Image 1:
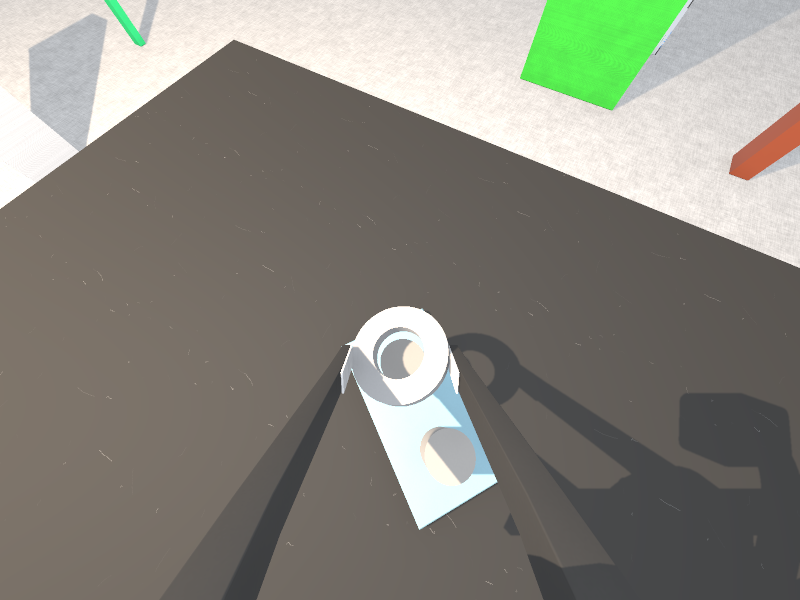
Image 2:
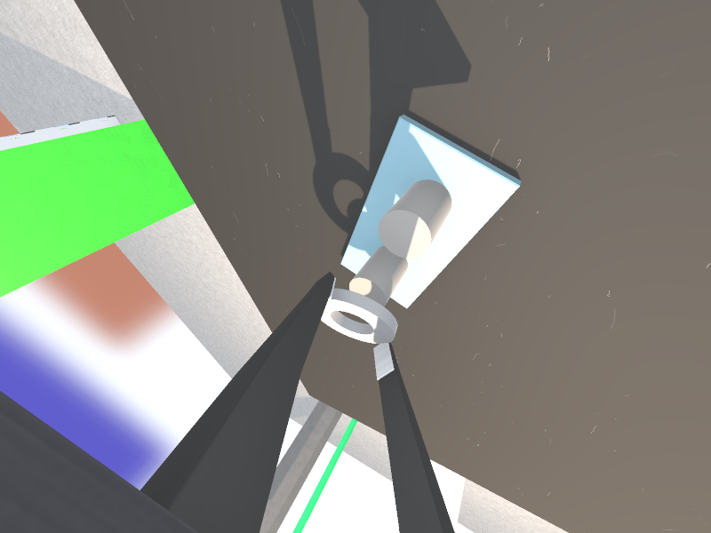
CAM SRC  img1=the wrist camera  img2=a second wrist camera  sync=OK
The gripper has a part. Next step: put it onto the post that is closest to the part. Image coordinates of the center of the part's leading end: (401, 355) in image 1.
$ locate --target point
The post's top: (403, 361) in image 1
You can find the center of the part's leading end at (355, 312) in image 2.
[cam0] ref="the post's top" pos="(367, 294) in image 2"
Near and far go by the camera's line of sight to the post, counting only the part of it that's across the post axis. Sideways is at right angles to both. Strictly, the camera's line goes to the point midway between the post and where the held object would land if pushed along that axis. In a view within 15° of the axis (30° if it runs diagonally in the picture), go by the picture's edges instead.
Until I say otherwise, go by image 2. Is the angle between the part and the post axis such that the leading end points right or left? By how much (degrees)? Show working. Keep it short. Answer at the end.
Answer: Leading end at (355, 312)
10 mm back along its center line: (349, 328)
If it were straight, that would be at (346, 325)
The difference has a component of 3.8 px right
At about 1.84 px/mm, that's 3.8 / 1.84 = 2.1 mm
Its rear end leans asin(2.1 / 10) = 12° that way, so its leading end points left
Final answer: 12° left
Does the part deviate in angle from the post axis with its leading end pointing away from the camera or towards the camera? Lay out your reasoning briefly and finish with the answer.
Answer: If it were straight, the part would be seen about 58° from end-on
It's seen about 68° from end-on
Its rear end leans 68 - 58 = 10° away from the camera, so its leading end points towards the camera
Final answer: towards
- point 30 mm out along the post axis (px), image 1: (403, 349)
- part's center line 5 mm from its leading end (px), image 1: (398, 353)
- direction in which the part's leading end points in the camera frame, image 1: [0.25, 0.42, 0.87]
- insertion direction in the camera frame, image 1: [0.00, 0.38, 0.93]
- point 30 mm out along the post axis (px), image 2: (341, 331)
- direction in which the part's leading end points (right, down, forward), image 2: [0.36, -0.77, 0.52]
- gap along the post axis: 14.9 mm
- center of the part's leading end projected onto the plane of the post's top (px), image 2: (368, 295)
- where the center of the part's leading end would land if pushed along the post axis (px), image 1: (401, 361)
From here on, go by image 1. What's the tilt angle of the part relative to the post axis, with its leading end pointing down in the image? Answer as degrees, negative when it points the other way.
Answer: 3
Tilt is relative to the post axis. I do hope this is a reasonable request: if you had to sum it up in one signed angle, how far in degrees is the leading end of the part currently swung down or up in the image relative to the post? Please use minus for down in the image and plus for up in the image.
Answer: -3°
